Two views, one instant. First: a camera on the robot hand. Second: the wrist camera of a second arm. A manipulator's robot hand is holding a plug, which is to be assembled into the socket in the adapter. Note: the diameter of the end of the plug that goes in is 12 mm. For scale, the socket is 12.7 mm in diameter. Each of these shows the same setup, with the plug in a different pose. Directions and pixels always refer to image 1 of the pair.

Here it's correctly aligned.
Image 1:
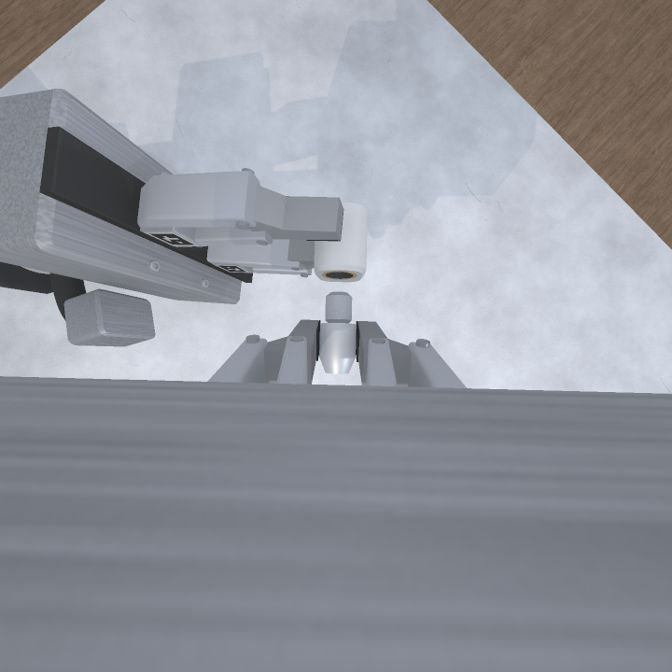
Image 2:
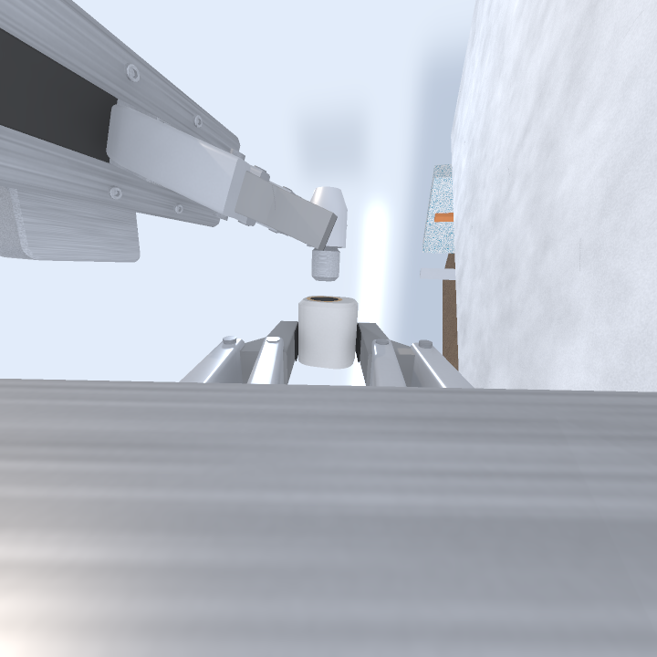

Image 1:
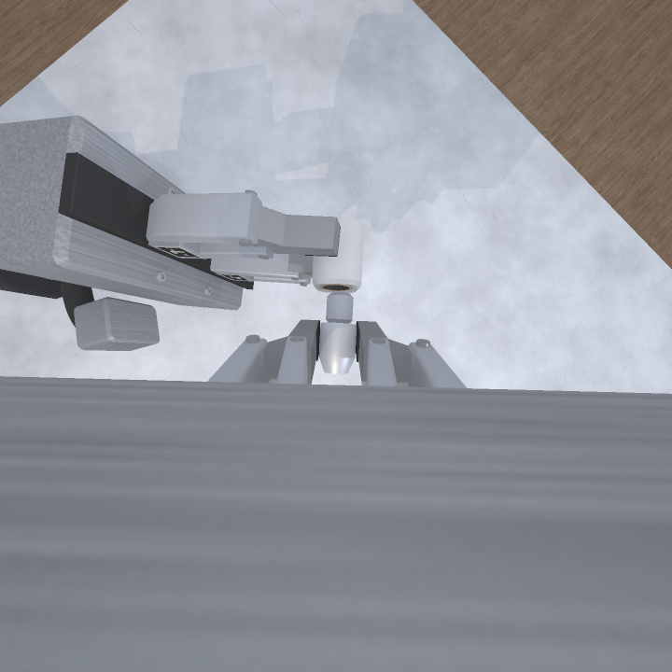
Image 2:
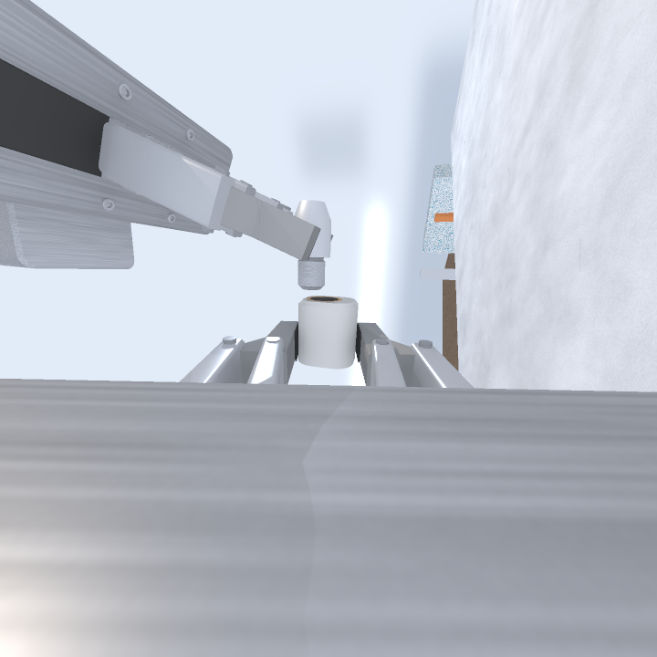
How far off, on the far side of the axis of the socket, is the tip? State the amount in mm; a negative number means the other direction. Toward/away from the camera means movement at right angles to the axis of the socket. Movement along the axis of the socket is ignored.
-7
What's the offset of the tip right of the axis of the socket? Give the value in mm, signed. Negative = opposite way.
+2
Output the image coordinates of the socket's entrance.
[336, 287]

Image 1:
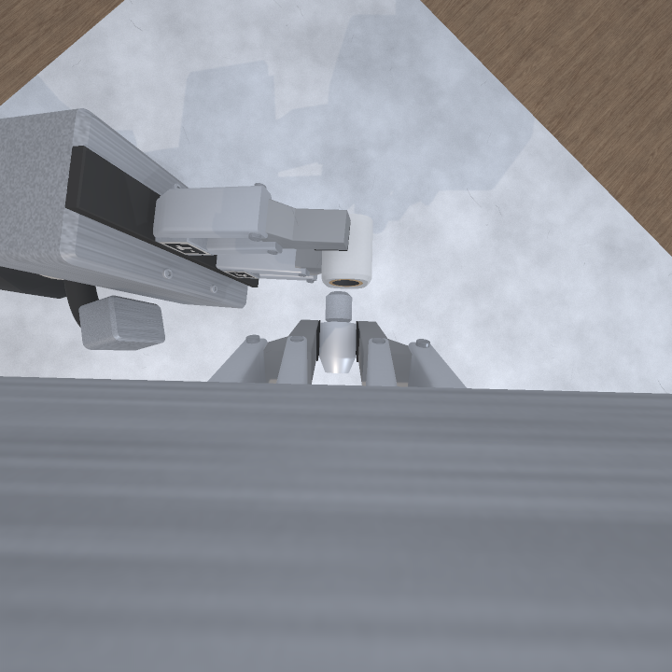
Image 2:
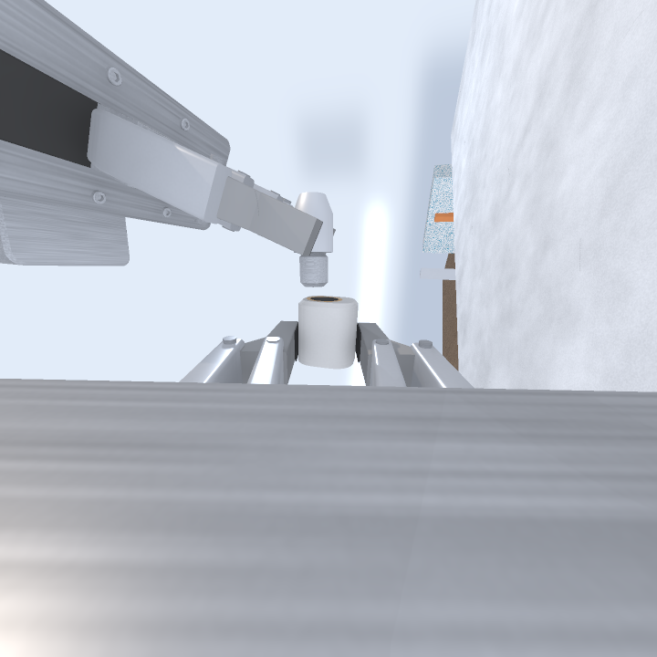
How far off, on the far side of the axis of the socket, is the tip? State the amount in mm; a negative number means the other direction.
-4
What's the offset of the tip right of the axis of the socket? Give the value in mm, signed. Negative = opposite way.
-3
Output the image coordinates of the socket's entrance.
[345, 283]

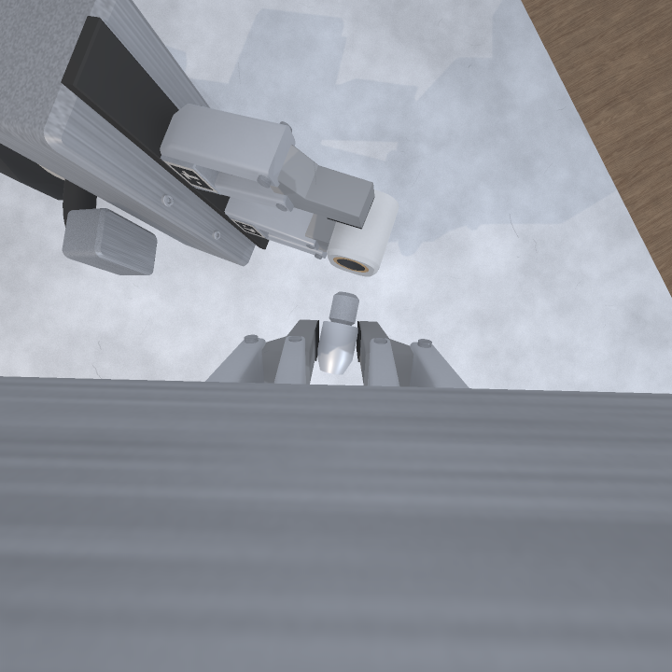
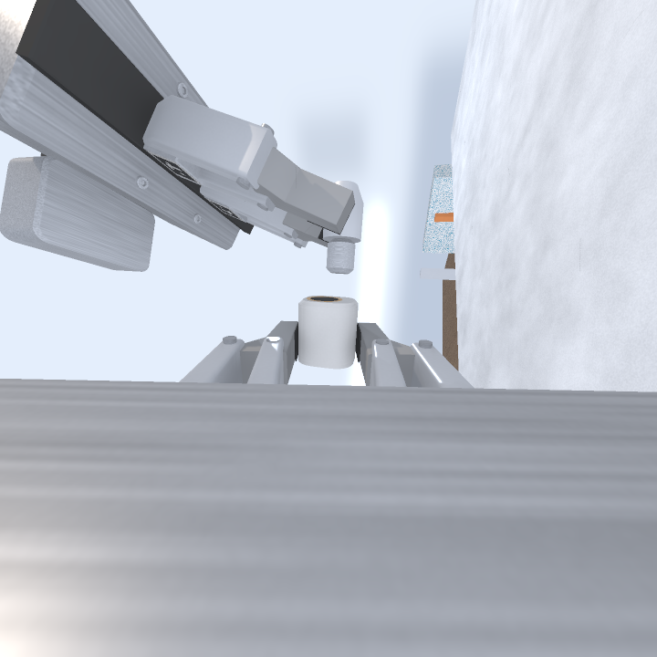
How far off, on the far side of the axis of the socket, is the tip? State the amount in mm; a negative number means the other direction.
+6
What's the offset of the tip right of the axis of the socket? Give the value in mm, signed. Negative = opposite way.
+2
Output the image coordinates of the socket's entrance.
[350, 265]

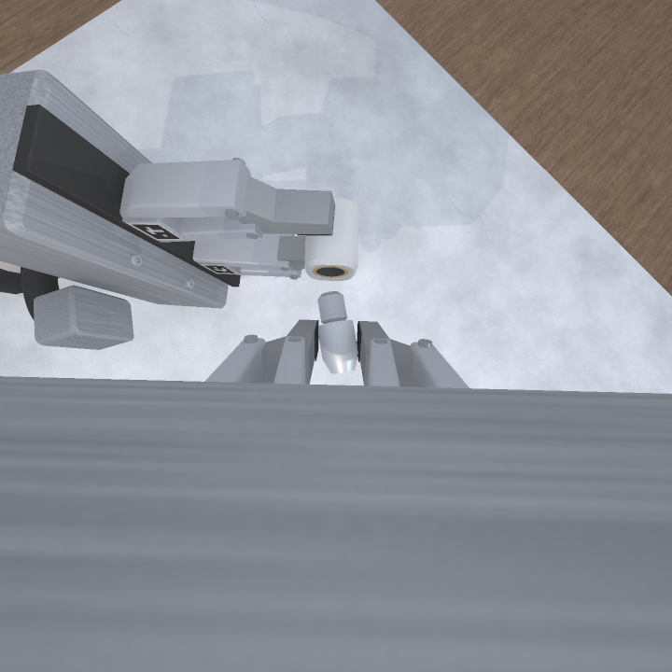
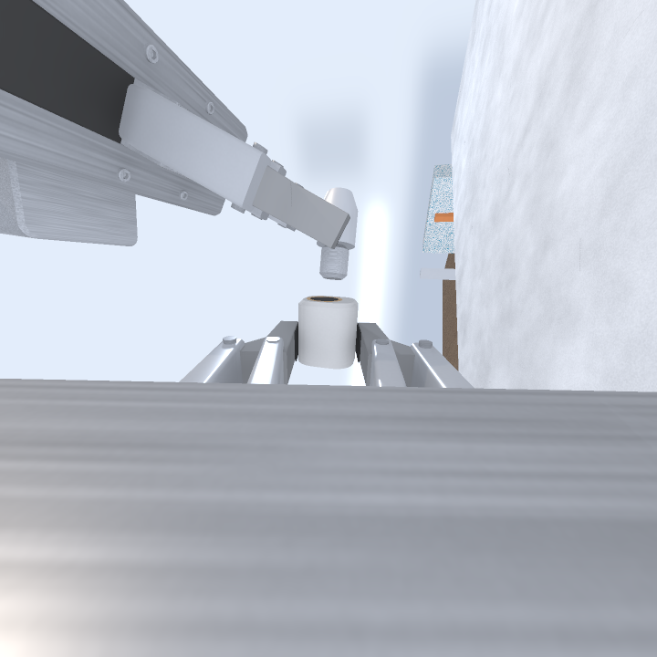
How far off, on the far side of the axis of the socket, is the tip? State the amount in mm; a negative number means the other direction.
+3
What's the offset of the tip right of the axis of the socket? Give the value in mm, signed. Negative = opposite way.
0
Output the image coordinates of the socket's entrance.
[330, 272]
